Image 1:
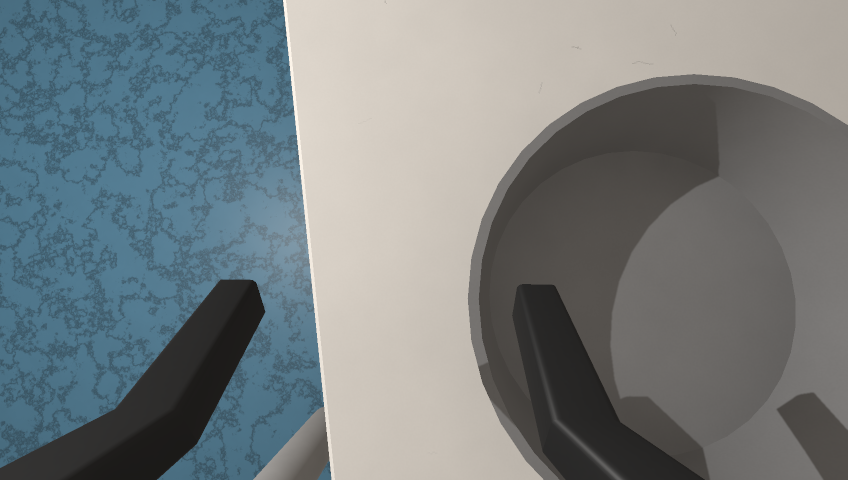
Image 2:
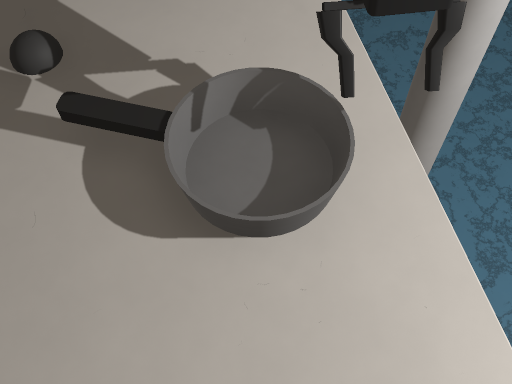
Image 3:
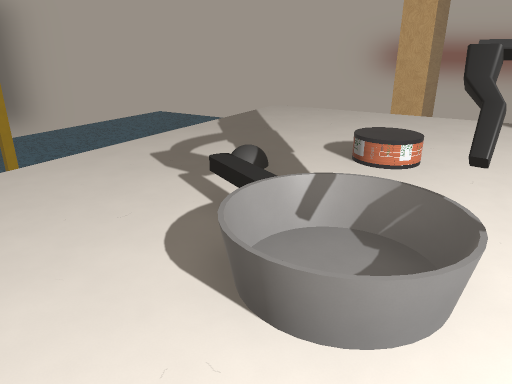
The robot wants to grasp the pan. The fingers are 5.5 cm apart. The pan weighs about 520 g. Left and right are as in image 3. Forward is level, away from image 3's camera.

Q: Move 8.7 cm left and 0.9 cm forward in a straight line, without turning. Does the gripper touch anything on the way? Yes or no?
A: No
